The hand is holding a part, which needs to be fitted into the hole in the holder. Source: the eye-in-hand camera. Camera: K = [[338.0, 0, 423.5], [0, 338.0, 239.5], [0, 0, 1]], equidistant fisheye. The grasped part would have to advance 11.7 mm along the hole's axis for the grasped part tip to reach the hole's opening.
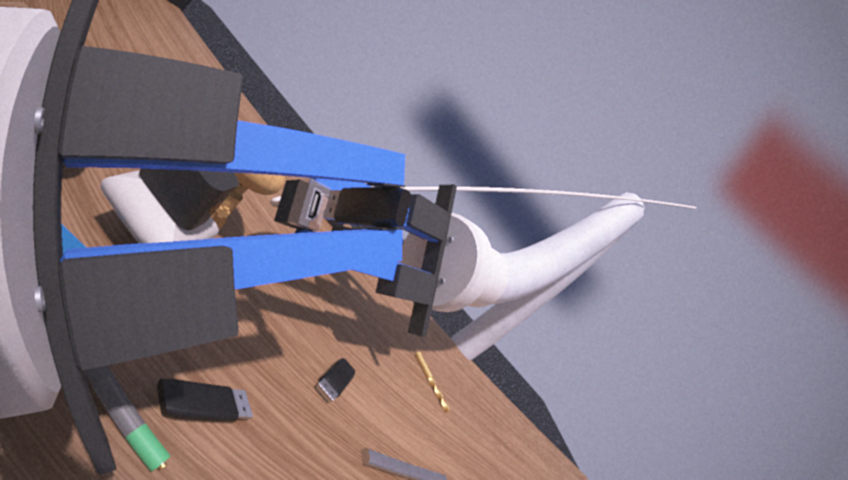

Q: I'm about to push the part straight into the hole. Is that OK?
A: Yes. It's lined up and straight, so slide it straight in.
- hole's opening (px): [315, 204]
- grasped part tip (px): [329, 205]
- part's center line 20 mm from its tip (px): [358, 206]
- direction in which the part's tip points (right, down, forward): [-0.83, -0.09, 0.54]
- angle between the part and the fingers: 90°
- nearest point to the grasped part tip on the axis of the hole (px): [329, 205]
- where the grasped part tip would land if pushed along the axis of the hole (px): [315, 205]
